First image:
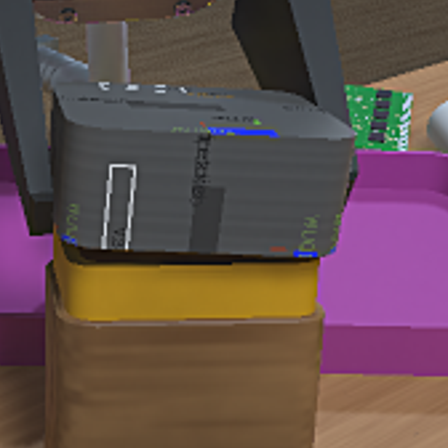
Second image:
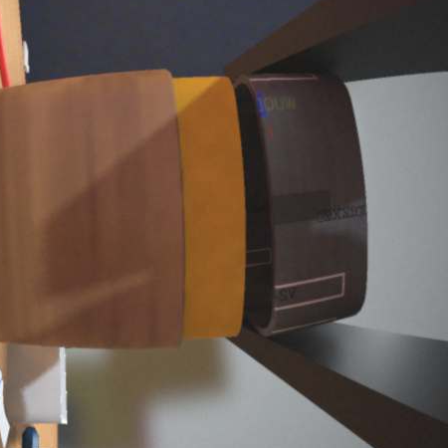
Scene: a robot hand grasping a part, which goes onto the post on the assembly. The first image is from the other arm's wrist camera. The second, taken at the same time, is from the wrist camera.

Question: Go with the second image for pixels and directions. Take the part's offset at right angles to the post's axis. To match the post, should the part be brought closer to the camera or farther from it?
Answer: Closer

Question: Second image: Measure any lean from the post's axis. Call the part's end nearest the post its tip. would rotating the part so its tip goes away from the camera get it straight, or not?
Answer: yes

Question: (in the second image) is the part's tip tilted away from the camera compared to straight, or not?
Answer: no

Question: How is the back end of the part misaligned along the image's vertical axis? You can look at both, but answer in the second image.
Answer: Tilted up
